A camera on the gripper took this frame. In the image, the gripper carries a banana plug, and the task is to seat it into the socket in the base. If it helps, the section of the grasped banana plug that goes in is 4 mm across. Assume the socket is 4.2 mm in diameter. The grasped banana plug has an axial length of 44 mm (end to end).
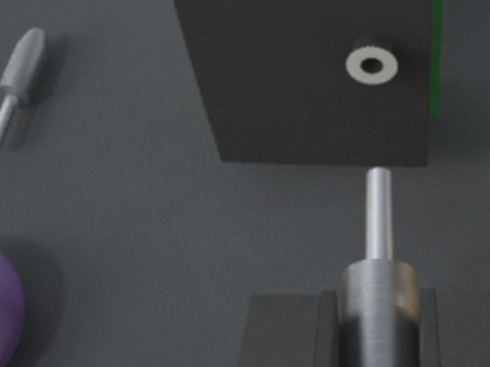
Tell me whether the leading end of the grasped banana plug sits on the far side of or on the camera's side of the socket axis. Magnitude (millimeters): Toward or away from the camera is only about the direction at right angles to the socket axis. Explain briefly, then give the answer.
Tip at [379, 172], socket at [371, 65]
Gap along the axis ≈ 24.9 mm
Pushed straight in, it lands at [385, 58]
Its miss has a component of 7.9 px towards the camera
Scale that way ≈ 4.06 px/mm
Offset = 7.9 / 4.06 = 1.9 mm
Answer: 1.9 mm to the camera's side

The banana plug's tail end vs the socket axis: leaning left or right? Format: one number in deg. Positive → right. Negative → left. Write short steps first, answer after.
Tip at [379, 172]
30 mm back along its center line: [379, 358]
If it were straight, that would be at [368, 359]
The difference has a component of 10.5 px right
At about 7.94 px/mm, that's 10.5 / 7.94 = 1.3 mm
Its tail end leans asin(1.3 / 30) = 2° that way, so its tip points left
Answer: 2

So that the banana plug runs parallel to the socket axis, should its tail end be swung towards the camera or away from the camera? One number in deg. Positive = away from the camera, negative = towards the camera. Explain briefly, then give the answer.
If it were straight, the banana plug would be seen about 53° from end-on
It's seen about 53° from end-on
Its tail end leans 53 - 53 = 0°
Answer: 0
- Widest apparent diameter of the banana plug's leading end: 18 px
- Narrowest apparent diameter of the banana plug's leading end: 11 px
